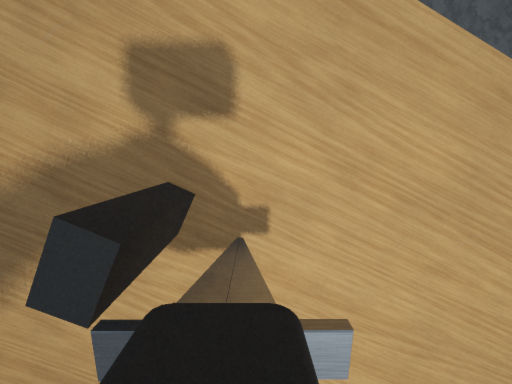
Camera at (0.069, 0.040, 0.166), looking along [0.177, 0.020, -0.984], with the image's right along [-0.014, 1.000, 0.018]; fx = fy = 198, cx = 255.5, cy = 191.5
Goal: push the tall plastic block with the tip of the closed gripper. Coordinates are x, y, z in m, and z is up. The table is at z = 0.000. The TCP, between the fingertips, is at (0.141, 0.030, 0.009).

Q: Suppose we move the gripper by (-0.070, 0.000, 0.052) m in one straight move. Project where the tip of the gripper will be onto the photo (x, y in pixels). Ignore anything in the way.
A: (233, 160)

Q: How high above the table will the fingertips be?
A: 0.061 m

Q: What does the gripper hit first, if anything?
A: Nothing
